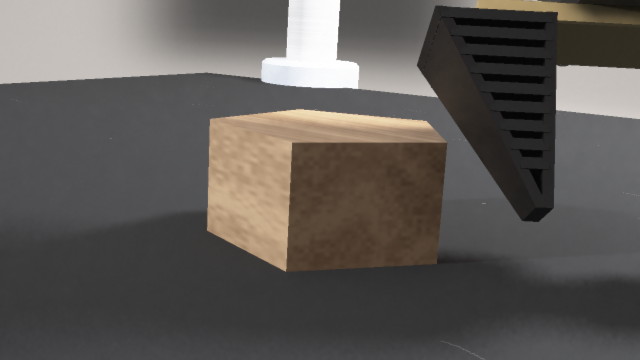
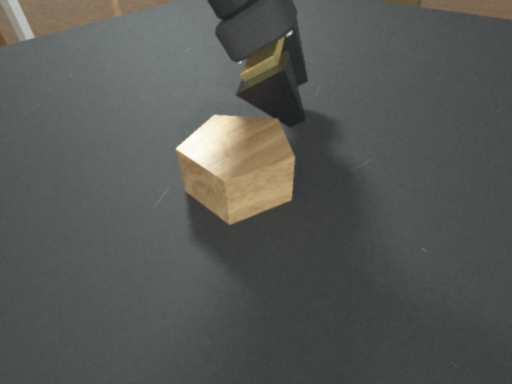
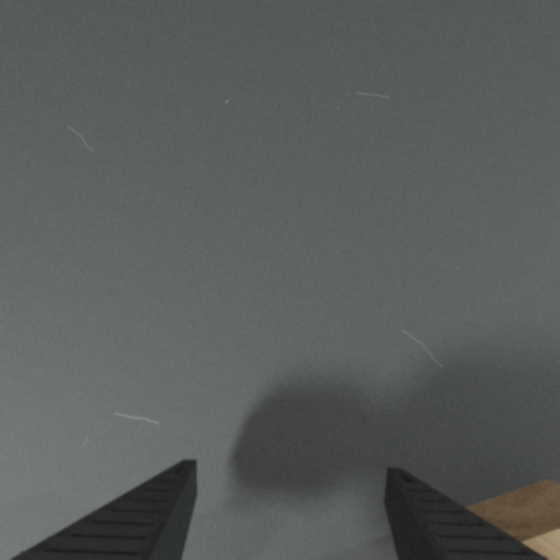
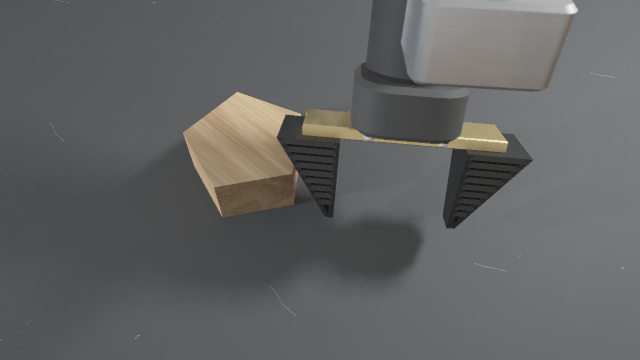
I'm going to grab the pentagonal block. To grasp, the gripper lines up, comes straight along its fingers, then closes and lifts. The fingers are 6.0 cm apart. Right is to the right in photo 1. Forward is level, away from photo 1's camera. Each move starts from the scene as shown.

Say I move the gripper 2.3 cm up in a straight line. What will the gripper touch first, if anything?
Nothing

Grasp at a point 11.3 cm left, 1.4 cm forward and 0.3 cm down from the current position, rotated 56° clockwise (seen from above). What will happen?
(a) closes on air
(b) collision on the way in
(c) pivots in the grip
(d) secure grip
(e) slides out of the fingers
d
